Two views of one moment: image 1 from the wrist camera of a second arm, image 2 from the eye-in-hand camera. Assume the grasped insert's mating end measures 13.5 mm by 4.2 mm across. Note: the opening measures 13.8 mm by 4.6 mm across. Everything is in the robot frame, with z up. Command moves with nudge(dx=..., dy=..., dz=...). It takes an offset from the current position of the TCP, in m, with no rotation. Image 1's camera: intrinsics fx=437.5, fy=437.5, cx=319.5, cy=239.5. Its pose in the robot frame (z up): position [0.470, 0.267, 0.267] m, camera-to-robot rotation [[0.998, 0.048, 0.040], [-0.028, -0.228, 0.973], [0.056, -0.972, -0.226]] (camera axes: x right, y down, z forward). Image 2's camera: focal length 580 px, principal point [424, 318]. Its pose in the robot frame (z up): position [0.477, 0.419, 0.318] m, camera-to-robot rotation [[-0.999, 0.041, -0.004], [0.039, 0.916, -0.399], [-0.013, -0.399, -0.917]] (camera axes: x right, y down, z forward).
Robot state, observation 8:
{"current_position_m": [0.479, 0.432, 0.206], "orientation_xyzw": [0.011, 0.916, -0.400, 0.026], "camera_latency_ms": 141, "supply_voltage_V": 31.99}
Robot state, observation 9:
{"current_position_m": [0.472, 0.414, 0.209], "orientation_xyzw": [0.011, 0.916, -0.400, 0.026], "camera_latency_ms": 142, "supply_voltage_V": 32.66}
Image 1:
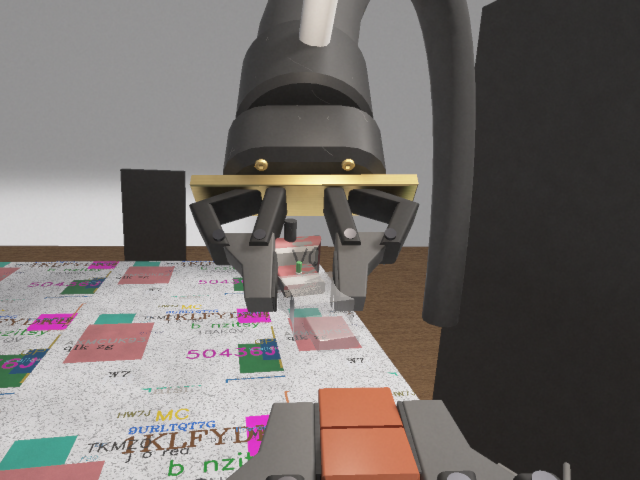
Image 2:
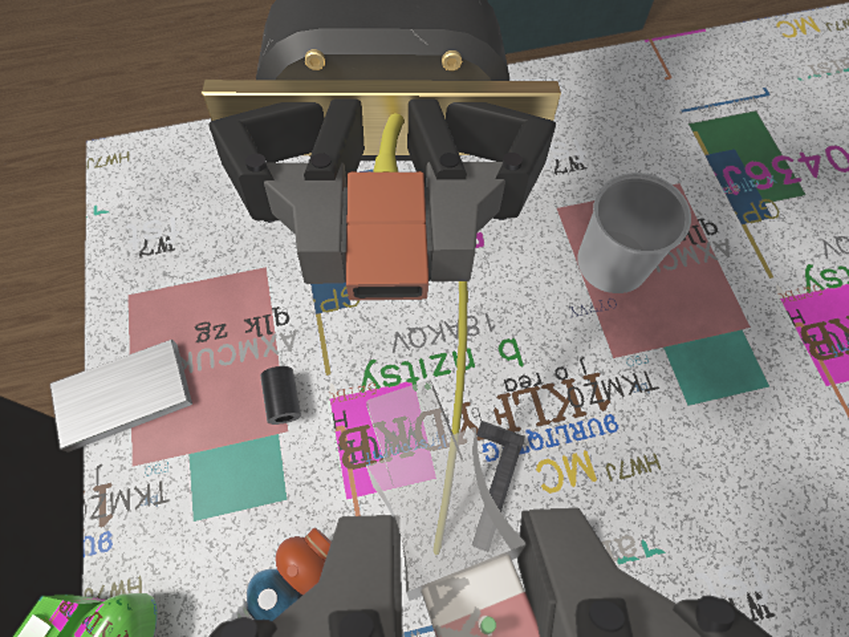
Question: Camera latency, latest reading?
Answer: 142 ms
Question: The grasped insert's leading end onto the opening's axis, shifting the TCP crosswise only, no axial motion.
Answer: nudge(dx=0.002, dy=0.000, dz=-0.004)
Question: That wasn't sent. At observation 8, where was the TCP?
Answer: [0.479, 0.432, 0.206]
